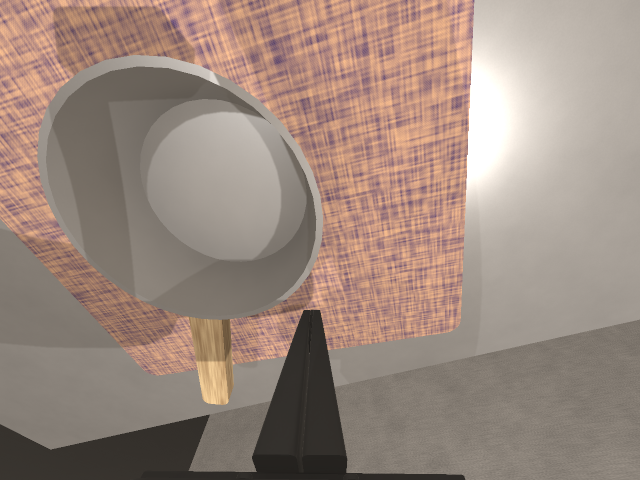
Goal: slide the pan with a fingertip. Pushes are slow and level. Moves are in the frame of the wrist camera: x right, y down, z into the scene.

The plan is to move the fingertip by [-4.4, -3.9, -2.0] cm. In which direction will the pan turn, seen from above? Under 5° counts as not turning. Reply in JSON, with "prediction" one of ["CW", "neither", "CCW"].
{"prediction": "neither"}

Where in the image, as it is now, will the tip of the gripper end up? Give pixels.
[237, 259]

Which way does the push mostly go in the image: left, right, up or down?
left
